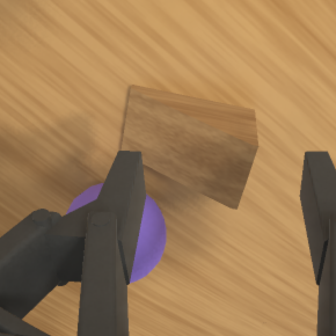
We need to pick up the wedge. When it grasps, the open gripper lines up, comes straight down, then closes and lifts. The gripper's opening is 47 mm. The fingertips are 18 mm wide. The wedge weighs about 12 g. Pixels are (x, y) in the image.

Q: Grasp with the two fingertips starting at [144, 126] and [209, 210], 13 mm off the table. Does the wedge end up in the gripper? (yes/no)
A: no
